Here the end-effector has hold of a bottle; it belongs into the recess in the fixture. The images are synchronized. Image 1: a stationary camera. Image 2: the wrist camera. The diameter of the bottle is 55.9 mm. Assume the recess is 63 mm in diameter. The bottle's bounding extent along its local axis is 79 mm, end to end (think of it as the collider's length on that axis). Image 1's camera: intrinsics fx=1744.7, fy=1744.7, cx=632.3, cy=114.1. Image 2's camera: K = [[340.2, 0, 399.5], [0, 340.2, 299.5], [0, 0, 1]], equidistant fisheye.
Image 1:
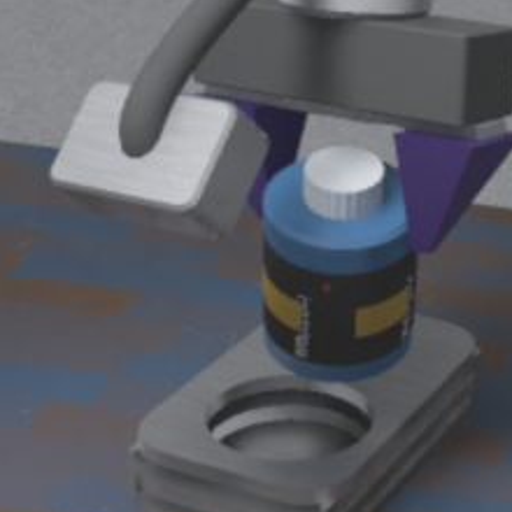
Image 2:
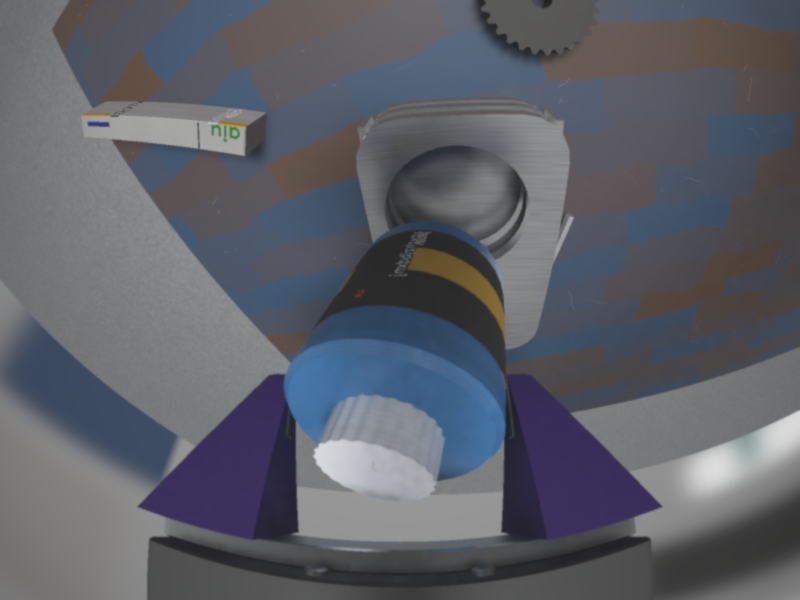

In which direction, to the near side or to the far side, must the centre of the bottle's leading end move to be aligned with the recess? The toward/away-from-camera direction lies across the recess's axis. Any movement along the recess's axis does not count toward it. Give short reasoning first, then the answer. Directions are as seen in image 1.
Image 1: leading end at [338, 335], recess at [290, 415]
Image 2: leading end at [430, 287], recess at [457, 214]
Let g be the gap along the axis, d the offset away from image 1's camera, and s the offset to the right in image 1
s ≈ 16.7 mm
In image 1 it looks 30.0 mm out along the axis: 0.86 g + 0.51 d - 0.01 s = 30.0
In image 2 it looks 27.5 mm out along the axis: 0.52 g + 0.76 d + 0.38 s = 27.5
Solving: g = 31.3 mm, d = 6.5 mm
Answer: near side
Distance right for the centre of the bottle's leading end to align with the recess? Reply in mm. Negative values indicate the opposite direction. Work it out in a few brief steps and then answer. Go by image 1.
Leading end at [338, 335], recess at [290, 415]
Gap along the axis ≈ 31.2 mm
Pushed straight in, it lands at [335, 407]
Its miss has a component of 44.4 px right
Scale that way ≈ 2.66 px/mm
Offset = 44.4 / 2.66 = 16.7 mm
Answer: -16.7
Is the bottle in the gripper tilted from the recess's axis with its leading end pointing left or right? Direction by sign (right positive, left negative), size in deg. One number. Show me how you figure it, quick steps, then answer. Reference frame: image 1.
Leading end at [338, 335]
50 mm back along its center line: [341, 232]
If it were straight, that would be at [343, 215]
The difference has a component of 1.6 px left
At about 2.77 px/mm, that's 1.6 / 2.77 = 0.6 mm
Its rear end leans asin(0.6 / 50) = 1° that way, so its leading end points right
Answer: 1
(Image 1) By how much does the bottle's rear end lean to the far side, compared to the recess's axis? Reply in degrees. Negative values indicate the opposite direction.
-14
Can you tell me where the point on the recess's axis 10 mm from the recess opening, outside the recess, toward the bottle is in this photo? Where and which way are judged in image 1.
[291, 392]
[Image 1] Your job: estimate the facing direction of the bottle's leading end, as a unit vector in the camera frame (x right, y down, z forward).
[-0.12, 0.82, 0.56]
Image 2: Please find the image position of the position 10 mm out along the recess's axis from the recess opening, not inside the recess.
[458, 227]
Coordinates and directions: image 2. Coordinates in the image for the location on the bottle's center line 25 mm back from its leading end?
[418, 327]
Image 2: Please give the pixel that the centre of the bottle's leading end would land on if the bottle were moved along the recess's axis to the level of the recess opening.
[432, 240]
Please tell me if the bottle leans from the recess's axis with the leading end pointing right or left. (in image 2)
right
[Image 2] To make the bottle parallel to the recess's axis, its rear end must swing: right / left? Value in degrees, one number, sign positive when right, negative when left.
6
